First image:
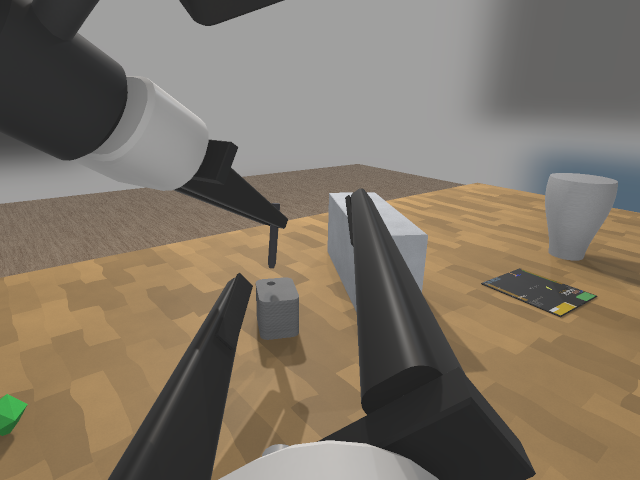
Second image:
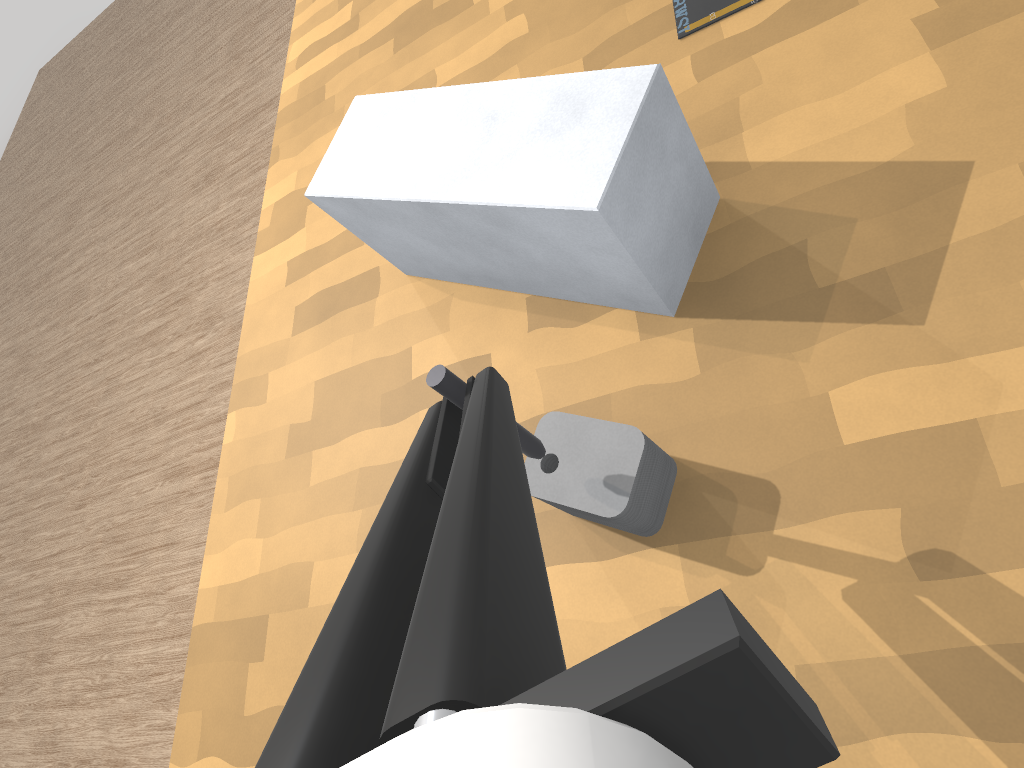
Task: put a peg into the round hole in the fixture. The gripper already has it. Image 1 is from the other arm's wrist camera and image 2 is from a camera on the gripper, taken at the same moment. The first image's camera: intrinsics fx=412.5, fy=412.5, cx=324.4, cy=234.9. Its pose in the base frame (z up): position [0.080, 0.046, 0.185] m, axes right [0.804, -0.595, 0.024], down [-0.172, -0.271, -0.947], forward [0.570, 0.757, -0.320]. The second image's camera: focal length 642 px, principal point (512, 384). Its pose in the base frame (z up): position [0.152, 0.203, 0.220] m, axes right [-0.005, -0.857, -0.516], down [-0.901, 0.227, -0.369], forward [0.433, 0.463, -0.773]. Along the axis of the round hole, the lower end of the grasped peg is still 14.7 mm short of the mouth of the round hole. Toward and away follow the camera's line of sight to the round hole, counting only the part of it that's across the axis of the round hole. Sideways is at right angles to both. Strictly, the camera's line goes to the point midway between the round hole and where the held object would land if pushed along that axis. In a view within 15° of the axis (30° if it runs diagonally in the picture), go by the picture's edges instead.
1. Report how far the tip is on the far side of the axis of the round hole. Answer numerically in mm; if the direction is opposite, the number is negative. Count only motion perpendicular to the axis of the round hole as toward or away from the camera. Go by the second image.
-5.0
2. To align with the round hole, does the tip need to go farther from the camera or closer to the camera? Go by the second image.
farther
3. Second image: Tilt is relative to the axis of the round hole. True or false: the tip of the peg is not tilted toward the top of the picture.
True
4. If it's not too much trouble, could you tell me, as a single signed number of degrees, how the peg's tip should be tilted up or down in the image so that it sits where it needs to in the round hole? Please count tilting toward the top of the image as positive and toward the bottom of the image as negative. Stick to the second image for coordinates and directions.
+4°
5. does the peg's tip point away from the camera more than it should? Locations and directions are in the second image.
no
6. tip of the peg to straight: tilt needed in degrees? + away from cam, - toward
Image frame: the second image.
+7°
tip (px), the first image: (271, 267)
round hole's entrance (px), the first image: (271, 283)
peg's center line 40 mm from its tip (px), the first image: (275, 212)
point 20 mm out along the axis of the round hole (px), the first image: (270, 258)
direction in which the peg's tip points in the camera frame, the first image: [-0.09, 0.97, 0.21]
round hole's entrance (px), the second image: (549, 463)
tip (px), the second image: (540, 452)
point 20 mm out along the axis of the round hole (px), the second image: (515, 443)
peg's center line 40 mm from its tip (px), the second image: (452, 387)
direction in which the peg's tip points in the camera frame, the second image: [0.56, 0.46, 0.69]
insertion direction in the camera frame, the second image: [0.52, 0.37, 0.77]
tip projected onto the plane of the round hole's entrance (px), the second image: (563, 466)
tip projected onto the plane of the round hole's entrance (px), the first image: (271, 286)
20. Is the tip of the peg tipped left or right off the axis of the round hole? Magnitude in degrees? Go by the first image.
left, 5°
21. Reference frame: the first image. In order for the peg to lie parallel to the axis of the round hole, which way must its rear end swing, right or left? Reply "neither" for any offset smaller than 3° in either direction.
left
